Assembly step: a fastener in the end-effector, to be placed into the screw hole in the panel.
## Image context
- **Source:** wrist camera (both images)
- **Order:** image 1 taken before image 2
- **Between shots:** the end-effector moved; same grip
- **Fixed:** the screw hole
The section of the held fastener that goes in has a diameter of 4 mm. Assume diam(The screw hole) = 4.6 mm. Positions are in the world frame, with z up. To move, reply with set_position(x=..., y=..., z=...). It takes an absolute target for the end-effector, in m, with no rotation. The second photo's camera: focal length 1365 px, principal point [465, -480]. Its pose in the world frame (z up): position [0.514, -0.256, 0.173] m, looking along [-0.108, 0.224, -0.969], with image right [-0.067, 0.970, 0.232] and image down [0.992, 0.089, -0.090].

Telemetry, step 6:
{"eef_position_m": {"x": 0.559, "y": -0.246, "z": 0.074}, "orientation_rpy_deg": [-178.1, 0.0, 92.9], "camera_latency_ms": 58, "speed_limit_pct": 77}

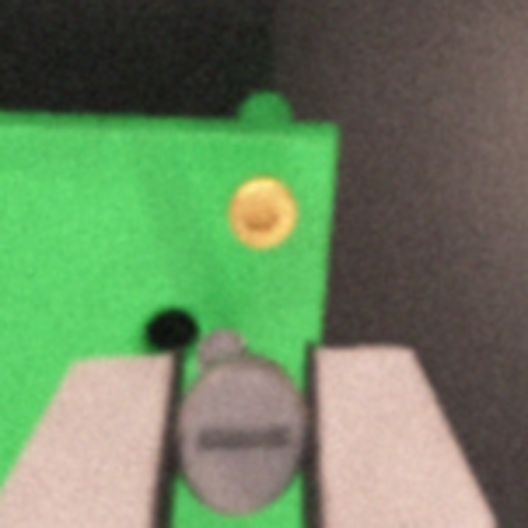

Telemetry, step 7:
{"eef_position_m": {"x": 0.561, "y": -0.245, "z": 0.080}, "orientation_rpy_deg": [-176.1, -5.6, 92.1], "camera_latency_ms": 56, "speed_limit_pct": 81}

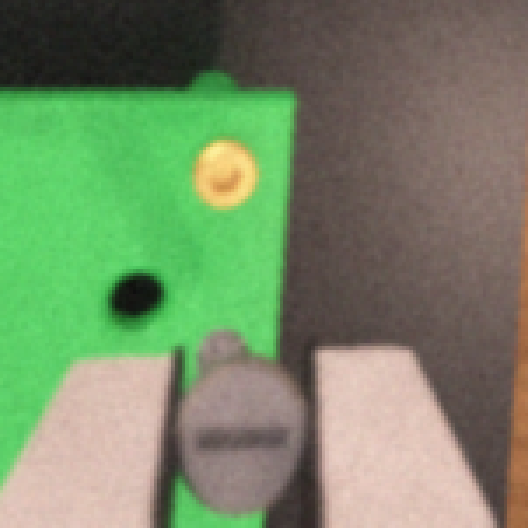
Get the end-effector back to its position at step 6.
set_position(x=0.559, y=-0.246, z=0.074)
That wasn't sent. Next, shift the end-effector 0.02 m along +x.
set_position(x=0.581, y=-0.245, z=0.080)
